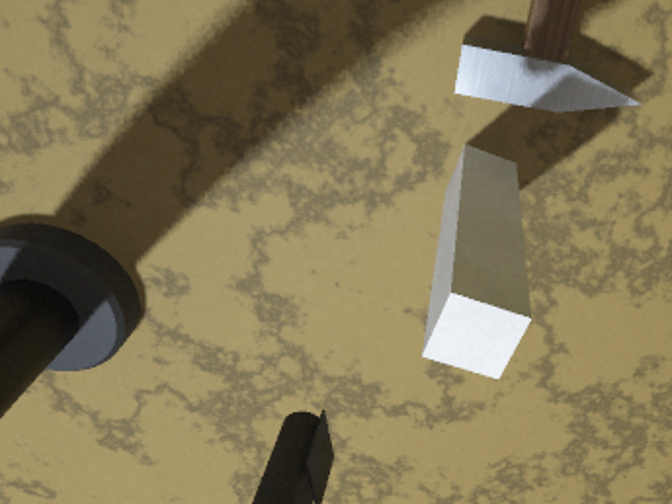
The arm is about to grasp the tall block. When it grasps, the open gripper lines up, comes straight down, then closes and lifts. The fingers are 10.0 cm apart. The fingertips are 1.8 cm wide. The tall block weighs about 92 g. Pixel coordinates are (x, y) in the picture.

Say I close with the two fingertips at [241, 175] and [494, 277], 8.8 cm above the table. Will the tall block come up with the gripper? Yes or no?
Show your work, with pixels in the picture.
Way in: a finger hits the tall block at [508, 325].
Answer: No
